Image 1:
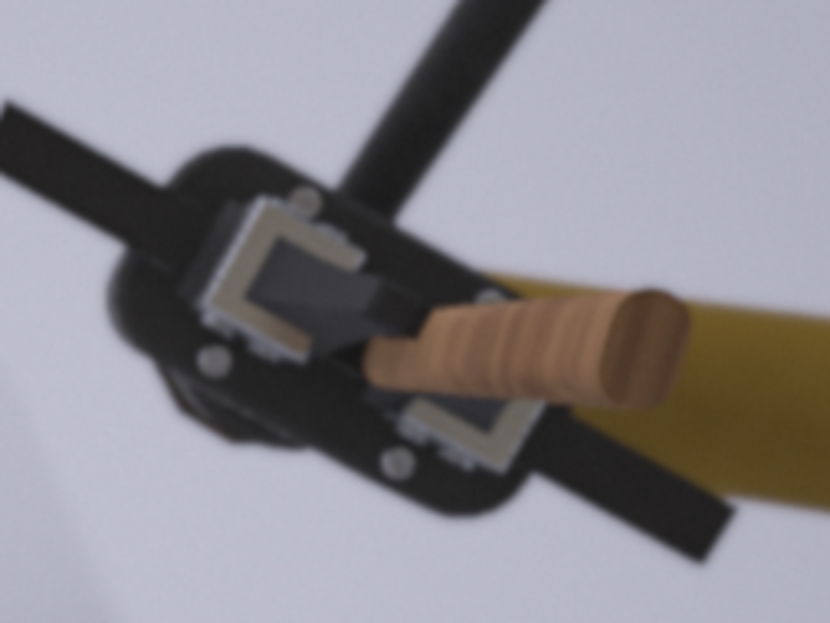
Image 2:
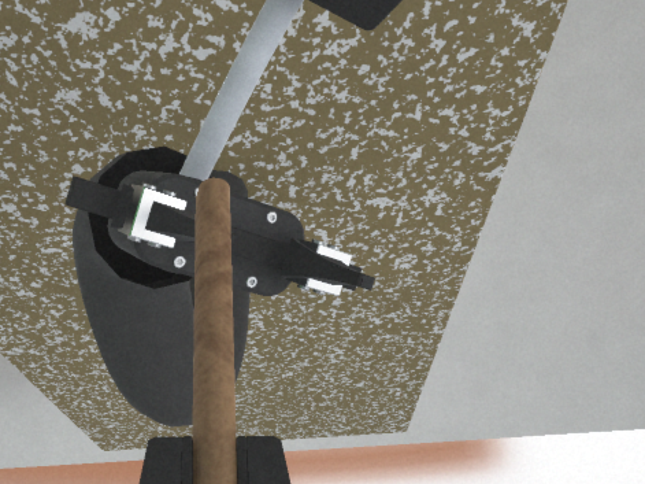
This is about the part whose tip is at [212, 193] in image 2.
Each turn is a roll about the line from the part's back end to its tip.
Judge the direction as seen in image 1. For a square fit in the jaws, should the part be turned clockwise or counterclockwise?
clockwise
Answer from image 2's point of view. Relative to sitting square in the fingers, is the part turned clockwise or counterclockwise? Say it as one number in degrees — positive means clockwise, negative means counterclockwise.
+14
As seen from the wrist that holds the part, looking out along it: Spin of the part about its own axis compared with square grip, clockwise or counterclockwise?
clockwise
